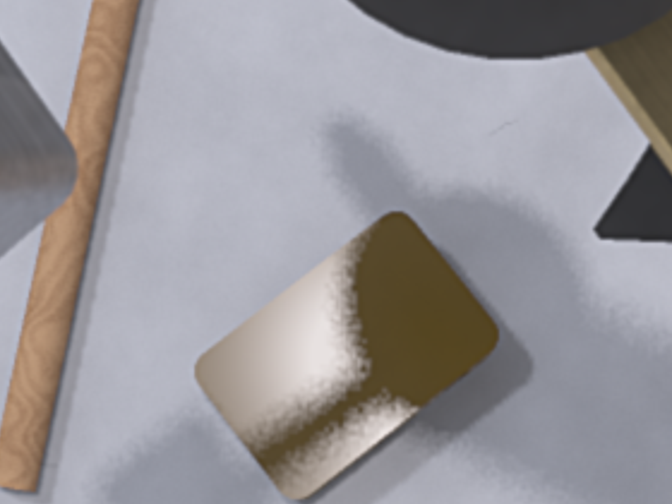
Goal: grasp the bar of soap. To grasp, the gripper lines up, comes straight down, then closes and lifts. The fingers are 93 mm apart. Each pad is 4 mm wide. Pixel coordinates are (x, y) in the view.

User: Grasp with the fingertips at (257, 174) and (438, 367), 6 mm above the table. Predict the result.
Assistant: A finger hits the bar of soap on the way in.
